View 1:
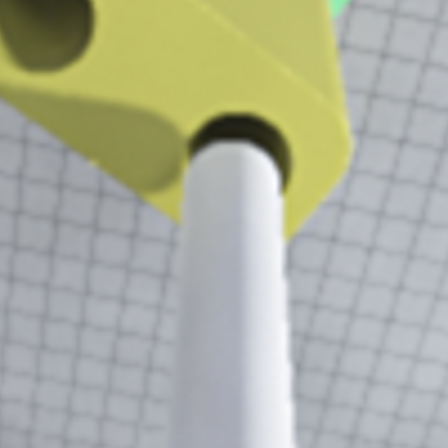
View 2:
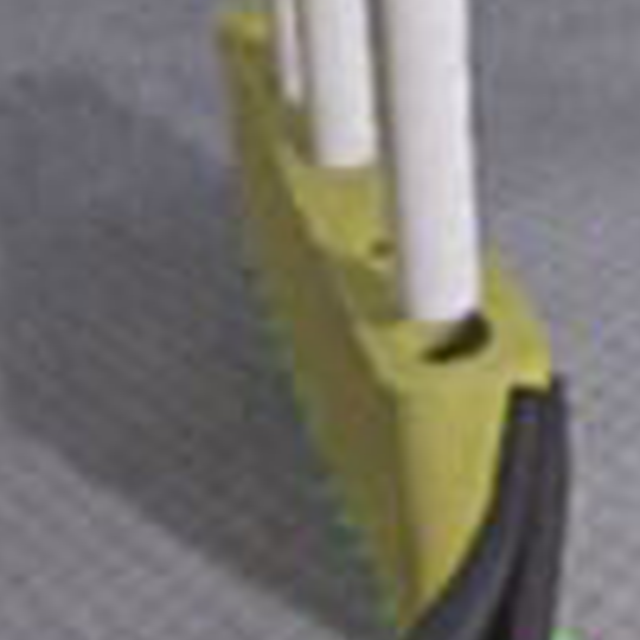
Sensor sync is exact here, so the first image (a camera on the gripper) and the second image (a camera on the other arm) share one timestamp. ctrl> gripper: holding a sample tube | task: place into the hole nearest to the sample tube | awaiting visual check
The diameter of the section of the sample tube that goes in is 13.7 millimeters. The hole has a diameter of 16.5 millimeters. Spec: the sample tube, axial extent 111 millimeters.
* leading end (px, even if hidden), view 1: x=230, y=185
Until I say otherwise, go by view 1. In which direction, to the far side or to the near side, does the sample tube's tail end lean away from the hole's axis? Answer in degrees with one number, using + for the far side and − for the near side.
0
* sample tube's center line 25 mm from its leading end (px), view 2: x=425, y=163
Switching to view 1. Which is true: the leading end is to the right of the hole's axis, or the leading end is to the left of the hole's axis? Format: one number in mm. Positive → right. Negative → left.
-1
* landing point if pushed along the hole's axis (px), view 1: x=231, y=166
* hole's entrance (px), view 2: x=444, y=334
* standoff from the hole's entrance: 7 mm
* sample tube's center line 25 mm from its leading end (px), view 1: x=230, y=263
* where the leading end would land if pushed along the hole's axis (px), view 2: x=437, y=333
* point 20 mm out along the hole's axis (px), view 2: x=435, y=229
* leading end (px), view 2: x=435, y=299
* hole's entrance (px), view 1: x=237, y=164
